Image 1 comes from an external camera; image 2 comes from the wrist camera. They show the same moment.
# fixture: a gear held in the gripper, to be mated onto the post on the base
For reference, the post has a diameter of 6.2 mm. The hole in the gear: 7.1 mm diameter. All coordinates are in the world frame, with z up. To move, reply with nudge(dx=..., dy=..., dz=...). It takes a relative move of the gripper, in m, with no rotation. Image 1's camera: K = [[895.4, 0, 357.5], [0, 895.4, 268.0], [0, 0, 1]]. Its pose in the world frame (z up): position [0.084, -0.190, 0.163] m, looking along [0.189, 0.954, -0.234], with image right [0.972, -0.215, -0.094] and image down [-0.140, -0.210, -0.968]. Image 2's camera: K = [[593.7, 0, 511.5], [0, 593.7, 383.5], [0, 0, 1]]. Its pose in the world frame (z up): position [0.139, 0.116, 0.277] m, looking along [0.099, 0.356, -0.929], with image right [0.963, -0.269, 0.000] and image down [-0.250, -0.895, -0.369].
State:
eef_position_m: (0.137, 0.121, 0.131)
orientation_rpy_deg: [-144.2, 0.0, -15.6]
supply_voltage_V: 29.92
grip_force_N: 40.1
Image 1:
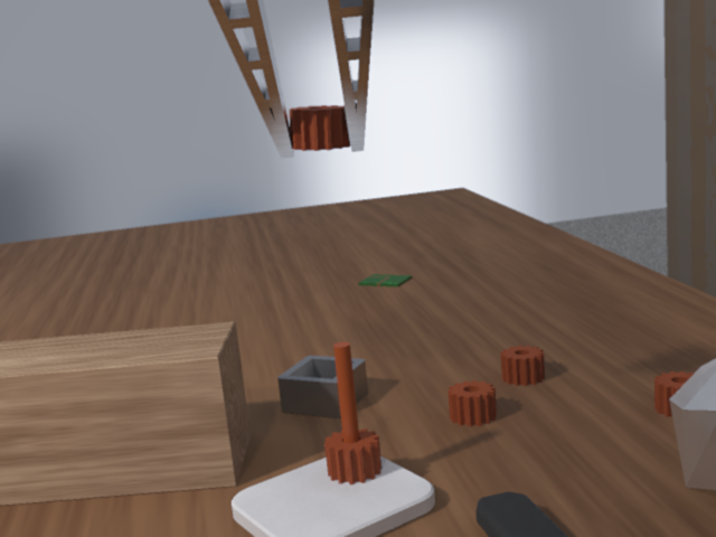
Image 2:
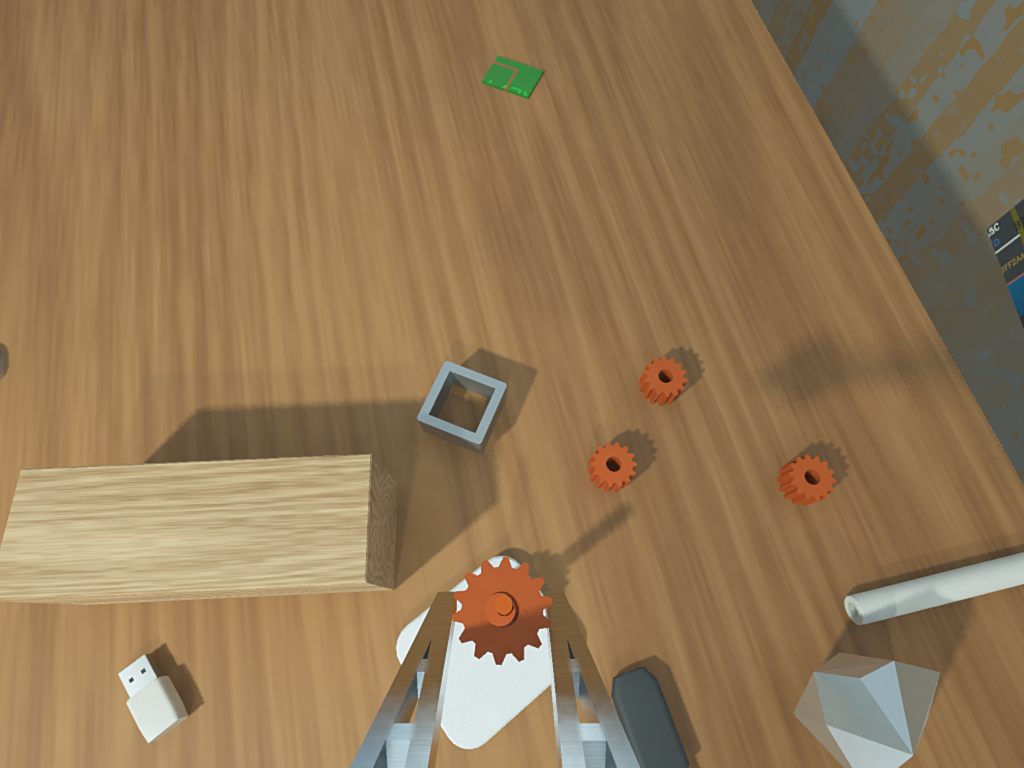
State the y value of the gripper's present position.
0.121 m
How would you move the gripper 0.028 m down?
nudge(dx=0.000, dy=0.000, dz=-0.028)
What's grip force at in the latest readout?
40.1 N
